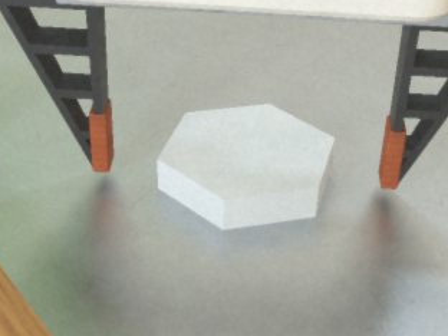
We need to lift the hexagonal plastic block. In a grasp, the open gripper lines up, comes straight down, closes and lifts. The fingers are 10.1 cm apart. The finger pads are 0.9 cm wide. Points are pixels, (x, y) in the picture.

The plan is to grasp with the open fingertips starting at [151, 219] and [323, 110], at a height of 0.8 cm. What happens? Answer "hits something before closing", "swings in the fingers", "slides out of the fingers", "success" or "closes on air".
success
